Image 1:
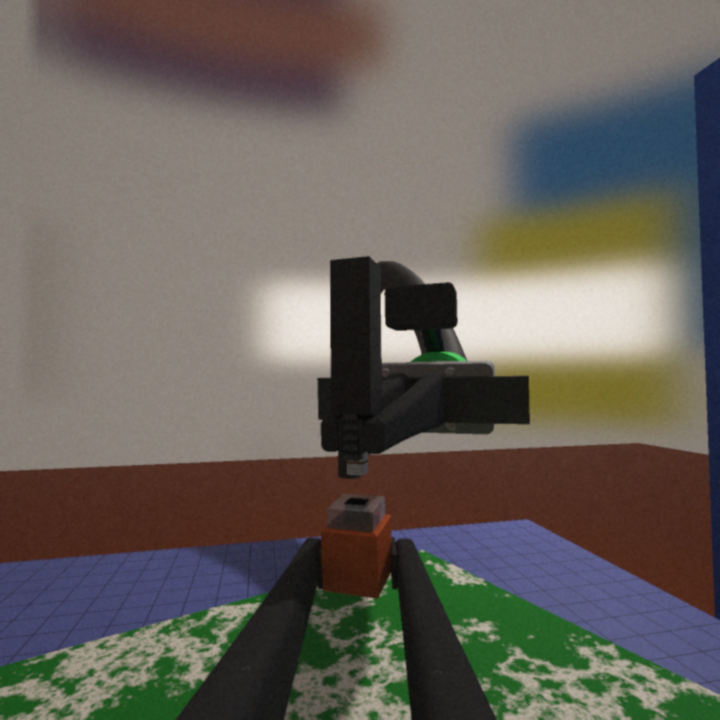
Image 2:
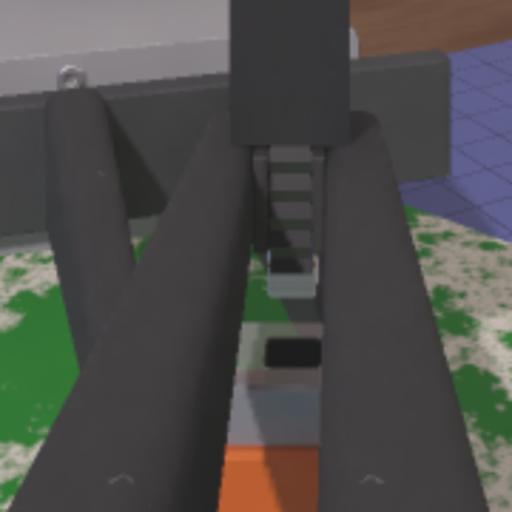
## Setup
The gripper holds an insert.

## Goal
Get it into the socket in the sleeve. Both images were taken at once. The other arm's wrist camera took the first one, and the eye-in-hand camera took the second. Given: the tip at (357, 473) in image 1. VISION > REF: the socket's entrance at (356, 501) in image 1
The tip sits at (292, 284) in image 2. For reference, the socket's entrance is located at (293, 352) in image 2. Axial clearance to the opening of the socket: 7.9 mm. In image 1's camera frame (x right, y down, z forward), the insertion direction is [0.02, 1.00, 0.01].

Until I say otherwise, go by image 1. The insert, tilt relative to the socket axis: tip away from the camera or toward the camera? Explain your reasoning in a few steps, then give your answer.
If it were straight, the insert would be seen about 75° from end-on
It's seen about 79° from end-on
Its back end leans 79 - 75 = 4° away from the camera, so its tip points toward the camera
So: toward

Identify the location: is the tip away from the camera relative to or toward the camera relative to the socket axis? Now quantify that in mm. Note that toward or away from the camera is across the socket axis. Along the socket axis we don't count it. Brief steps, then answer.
Image 1: tip at (357, 473), socket at (356, 501)
Image 2: tip at (292, 284), socket at (293, 352)
Let g be the gap along the axis, d the offset away from image 1's camera, and s the offset to the right in image 1
s ≈ 0.5 mm
In image 1 it looks 8.0 mm out along the axis: 0.95 g + 0.31 d = 8.0
In image 2 it looks 6.3 mm out along the axis: 0.89 g - 0.44 d - 0.13 s = 6.3
Solving: g = 7.9 mm, d = 1.5 mm
So: away, 1.5 mm

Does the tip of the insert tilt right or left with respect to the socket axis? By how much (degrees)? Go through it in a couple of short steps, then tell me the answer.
Tip at (357, 473)
50 mm back along its center line: (356, 308)
If it were straight, that would be at (353, 307)
The difference has a component of 2.9 px right
At about 3.3 px/mm, that's 2.9 / 3.3 = 0.9 mm
Its back end leans asin(0.9 / 50) = 1° that way, so its tip points left
So: left, 1 degree
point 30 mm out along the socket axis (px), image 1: (354, 400)
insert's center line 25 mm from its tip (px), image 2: (291, 55)
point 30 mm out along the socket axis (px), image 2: (291, 72)
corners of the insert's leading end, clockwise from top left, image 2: (270, 271), (316, 272), (316, 298), (267, 297)
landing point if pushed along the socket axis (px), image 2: (293, 359)
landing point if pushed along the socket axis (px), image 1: (358, 499)
